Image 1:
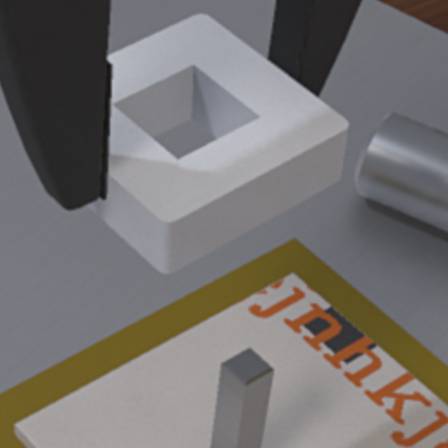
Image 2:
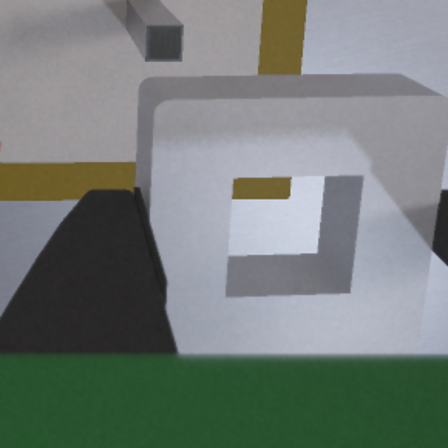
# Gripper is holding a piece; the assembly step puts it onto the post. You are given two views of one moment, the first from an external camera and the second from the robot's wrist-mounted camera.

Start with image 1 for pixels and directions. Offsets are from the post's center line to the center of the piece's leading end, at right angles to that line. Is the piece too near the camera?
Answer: No
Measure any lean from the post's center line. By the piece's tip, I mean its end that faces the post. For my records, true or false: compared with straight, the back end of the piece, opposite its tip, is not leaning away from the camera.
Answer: True
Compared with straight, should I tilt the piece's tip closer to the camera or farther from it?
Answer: Closer to the camera.
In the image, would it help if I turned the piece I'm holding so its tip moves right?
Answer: No
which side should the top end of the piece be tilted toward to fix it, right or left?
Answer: right
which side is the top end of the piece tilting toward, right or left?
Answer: left
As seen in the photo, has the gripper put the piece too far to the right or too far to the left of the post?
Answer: It has put it too far to the left.
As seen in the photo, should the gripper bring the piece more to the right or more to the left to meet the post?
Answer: It should bring it more to the right.
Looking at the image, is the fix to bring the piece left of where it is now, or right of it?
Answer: The fix is to bring it right.
